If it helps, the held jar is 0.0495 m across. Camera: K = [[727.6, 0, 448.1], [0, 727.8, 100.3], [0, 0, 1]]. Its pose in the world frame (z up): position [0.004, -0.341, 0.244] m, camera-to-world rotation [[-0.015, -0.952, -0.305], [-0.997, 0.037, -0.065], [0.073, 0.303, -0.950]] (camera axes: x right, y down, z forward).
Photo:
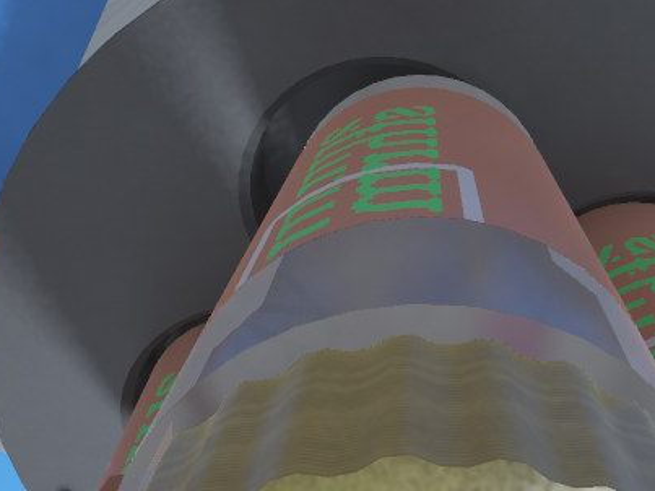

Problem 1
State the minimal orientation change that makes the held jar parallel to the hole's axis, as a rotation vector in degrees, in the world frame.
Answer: [2, -5, 0]

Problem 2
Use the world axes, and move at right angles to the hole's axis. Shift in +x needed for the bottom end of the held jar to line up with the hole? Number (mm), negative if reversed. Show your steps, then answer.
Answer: Move right ≈ -7.6 mm, along [-0.01, -1.00, 0.00]
Move away from the camera ≈ 1.6 mm, along [-1.00, 0.01, 0.00]
x: -7.6 × -0.01 + 1.6 × -1.0 = -1.5 mm
=> -1.5

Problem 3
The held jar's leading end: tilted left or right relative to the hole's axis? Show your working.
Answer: Leading end at (420, 194)
50 mm back along its center line: (421, 323)
If it were straight, that would be at (434, 351)
The difference has a component of 12.8 px left
At about 7.46 px/mm, that's 12.8 / 7.46 = 1.7 mm
Its back end leans asin(1.7 / 50) = 2° that way, so its leading end points right
=> right

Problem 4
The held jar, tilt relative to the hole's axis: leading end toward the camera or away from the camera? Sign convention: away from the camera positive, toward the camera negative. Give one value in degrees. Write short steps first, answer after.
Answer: If it were straight, the held jar would be seen about 25° from end-on
It's seen about 20° from end-on
Its back end leans 25 - 20 = 5° toward the camera, so its leading end points away from the camera
=> +5

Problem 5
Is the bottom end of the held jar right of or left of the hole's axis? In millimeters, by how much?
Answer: right, 7.6 mm

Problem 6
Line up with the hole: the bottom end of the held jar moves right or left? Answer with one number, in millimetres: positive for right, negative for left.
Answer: -7.6

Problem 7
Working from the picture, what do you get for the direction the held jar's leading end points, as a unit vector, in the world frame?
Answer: [-0.09, -0.03, -1.00]

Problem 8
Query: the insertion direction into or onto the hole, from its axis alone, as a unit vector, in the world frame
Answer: [0.00, 0.00, -1.00]

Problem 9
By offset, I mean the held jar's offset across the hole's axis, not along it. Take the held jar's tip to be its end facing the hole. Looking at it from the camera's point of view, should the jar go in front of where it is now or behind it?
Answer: behind

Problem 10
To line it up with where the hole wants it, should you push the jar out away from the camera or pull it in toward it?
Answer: Push out
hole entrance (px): (383, 194)
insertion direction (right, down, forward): [-0.07, -0.30, 0.95]
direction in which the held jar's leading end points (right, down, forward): [-0.04, -0.22, 0.98]
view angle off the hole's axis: 25°
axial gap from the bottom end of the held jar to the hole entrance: 4.0 mm
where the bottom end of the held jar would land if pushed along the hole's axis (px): (420, 186)
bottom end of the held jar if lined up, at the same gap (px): (383, 203)
